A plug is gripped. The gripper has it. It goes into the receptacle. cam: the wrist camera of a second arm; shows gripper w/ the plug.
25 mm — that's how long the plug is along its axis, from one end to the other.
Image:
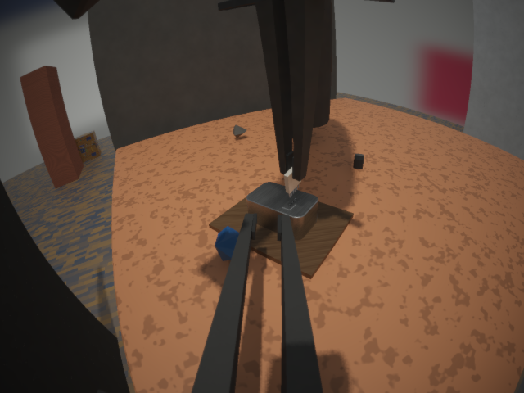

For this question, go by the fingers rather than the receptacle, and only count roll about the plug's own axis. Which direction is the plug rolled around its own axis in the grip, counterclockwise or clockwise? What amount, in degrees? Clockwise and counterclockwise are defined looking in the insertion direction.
0.1° clockwise
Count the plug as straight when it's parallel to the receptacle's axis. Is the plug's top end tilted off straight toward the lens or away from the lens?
Toward the lens, 15.0 degrees.
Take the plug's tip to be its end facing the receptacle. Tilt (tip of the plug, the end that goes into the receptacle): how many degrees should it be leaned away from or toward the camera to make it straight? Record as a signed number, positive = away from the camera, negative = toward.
-15.0°
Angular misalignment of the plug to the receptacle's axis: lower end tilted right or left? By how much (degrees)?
3.5° right
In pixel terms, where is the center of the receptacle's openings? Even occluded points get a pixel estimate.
(292, 202)
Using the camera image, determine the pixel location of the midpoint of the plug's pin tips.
(294, 192)
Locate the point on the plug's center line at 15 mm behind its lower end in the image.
(293, 179)
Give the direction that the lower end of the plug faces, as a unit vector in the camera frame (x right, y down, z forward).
[0.16, 0.67, 0.73]
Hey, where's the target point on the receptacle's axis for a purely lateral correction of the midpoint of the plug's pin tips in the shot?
(292, 191)
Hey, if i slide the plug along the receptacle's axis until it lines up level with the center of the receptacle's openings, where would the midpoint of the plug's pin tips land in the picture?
(294, 203)
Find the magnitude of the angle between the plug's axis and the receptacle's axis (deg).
15.4
